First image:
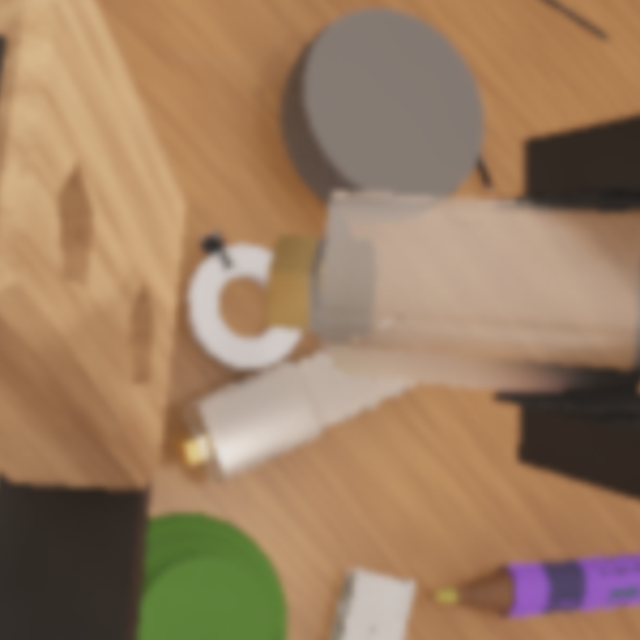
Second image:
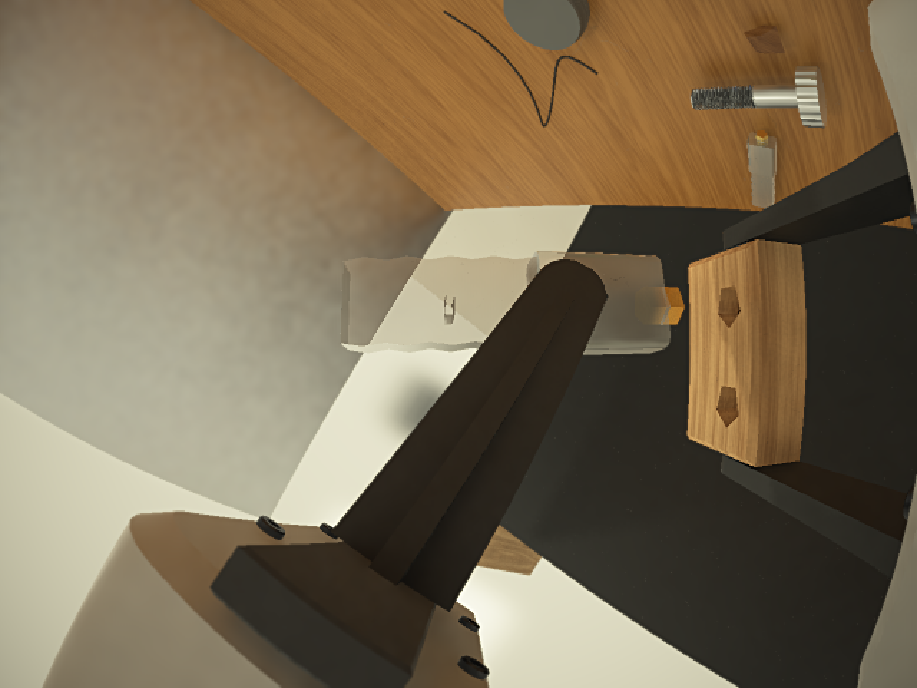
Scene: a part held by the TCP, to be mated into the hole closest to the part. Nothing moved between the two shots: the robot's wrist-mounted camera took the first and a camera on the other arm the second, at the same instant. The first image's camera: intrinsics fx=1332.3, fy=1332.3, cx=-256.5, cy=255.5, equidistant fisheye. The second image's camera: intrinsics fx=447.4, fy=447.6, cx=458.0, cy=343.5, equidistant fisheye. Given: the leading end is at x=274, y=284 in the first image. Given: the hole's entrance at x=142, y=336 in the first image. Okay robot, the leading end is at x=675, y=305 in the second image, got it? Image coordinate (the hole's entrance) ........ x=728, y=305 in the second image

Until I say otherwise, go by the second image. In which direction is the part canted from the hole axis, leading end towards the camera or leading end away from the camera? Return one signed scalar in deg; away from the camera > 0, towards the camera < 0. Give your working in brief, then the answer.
If it were straight, the part would be seen about 63° from end-on
It's seen about 59° from end-on
Its rear end leans 63 - 59 = 4° towards the camera, so its leading end points away from the camera
=> 4

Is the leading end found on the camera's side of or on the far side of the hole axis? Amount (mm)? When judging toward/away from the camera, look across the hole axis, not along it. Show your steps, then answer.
The second image: leading end at x=675, y=305, hole at x=728, y=305
The first image: leading end at x=274, y=284, hole at x=142, y=336
Let g be the gap along the axis, d the offset away from the second image's camera, and s the offset downward in the second image
s ≈ 0.5 mm
In the second image it looks 13.3 mm out along the axis: 0.84 g + 0.55 d = 13.3
In the first image it looks -5.0 mm across the axis (down is positive): -0.89 d - 0.45 s = -5.0
Solving: g = 12.3 mm, d = 5.4 mm
=> far side, 5.4 mm

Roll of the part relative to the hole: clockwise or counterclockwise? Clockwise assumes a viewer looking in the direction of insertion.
counterclockwise

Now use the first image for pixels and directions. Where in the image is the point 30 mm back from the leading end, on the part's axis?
x=588, y=306

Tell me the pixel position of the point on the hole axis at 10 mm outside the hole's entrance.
x=245, y=337

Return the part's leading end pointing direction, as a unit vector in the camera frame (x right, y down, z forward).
[-0.83, -0.06, 0.56]

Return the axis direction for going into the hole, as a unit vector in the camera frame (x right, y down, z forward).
[-0.85, 0.01, 0.52]

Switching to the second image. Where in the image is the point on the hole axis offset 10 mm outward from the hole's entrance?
x=694, y=304

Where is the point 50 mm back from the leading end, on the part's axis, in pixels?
x=468, y=304

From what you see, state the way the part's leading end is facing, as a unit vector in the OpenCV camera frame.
[1.00, -0.01, 0.06]

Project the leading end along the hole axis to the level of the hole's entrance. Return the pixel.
x=717, y=307

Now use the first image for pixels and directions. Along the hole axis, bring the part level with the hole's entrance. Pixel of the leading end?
x=148, y=284
